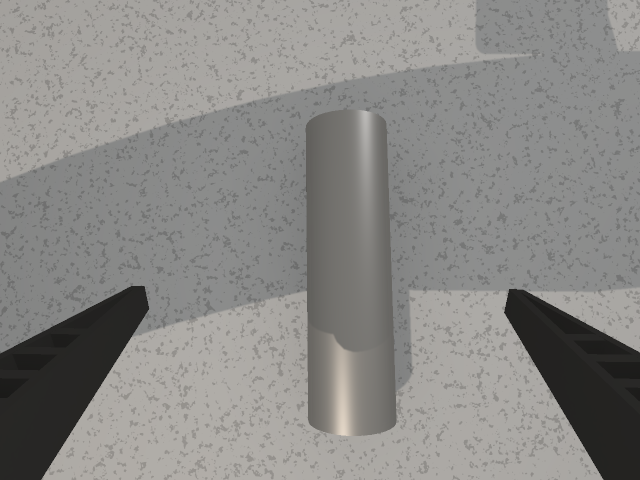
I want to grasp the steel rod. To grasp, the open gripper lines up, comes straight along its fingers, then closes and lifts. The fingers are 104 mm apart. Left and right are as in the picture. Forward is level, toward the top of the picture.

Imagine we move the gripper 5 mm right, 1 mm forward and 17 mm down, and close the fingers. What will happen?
It slips out as the fingers close.

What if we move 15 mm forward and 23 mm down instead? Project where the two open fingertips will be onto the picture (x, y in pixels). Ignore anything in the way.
(179, 254) and (474, 256)

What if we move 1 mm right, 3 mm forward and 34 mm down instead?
(191, 287) and (467, 289)
